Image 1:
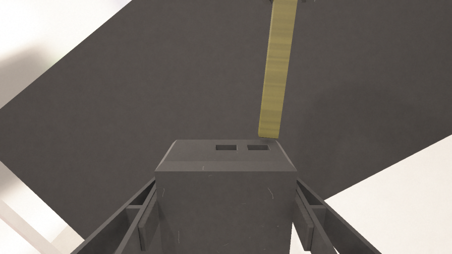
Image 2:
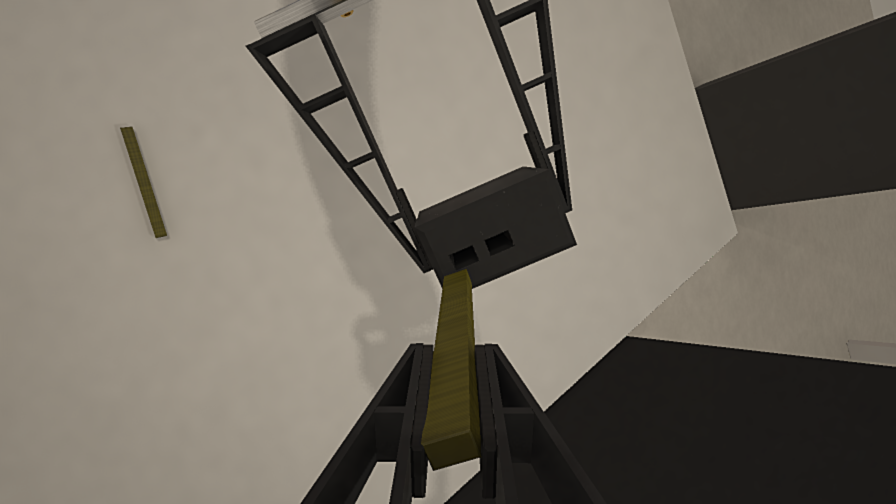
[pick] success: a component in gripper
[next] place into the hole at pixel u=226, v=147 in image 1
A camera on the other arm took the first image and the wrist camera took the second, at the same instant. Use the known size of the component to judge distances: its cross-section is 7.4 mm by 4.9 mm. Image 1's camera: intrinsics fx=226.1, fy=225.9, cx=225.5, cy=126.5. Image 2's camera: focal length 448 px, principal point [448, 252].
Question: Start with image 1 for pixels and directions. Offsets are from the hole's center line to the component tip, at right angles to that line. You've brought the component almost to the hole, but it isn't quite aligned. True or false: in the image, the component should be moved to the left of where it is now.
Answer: True
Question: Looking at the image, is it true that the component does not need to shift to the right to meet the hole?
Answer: Yes
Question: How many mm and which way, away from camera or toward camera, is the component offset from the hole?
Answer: 6.5 mm away from the camera.
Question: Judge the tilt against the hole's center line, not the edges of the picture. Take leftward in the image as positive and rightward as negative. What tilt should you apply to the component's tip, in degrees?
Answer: -4.0°
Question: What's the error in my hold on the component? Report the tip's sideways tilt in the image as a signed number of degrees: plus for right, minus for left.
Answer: -4.0°
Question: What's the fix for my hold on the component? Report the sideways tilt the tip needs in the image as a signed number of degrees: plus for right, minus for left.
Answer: 4.0°
